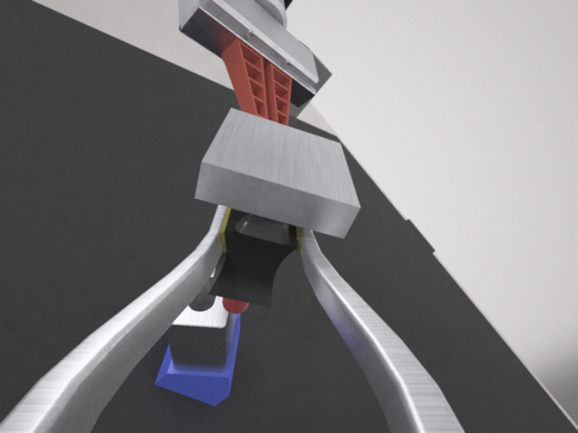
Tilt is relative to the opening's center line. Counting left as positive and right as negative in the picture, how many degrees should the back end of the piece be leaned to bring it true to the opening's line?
12°

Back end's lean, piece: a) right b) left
a

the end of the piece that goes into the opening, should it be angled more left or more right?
right

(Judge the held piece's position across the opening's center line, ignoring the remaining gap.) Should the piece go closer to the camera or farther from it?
Farther

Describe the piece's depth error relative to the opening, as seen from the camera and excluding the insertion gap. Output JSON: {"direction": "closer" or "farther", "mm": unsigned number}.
{"direction": "closer", "mm": 6.0}

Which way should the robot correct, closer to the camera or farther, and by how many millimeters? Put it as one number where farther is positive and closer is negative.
+6.0 mm

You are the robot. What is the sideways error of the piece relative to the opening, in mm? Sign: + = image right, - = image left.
+13.6 mm

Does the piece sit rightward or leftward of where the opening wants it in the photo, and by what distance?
Rightward, 13.6 mm
